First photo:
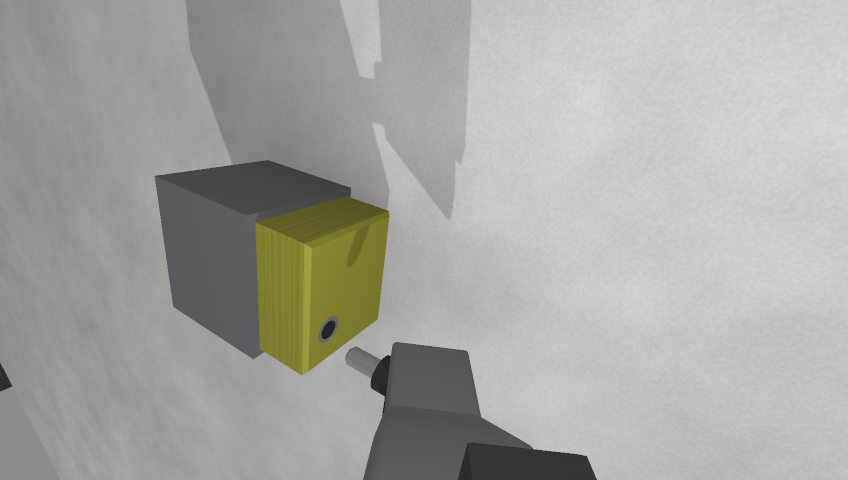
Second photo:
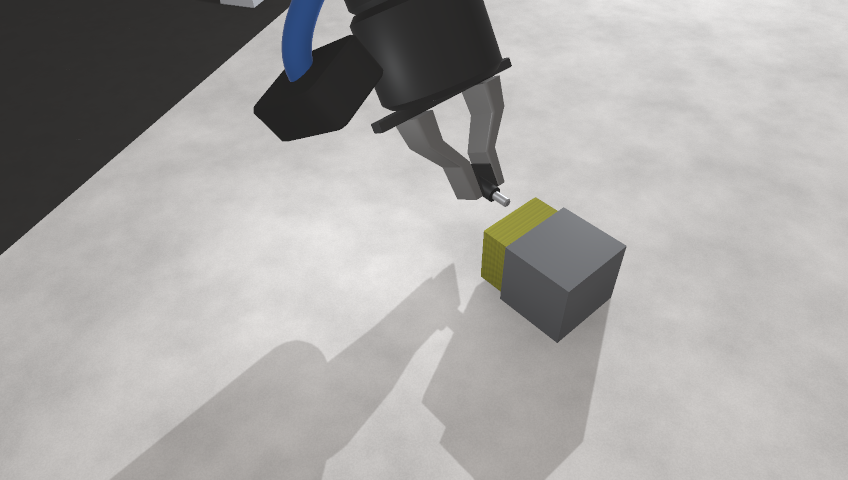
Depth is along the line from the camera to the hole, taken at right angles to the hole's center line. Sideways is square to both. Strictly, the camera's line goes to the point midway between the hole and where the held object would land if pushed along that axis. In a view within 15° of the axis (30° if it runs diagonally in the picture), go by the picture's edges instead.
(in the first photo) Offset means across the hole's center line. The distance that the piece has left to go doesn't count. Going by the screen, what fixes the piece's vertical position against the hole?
Bring it higher
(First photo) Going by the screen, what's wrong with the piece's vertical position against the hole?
It's low
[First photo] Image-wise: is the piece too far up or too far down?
Too far down
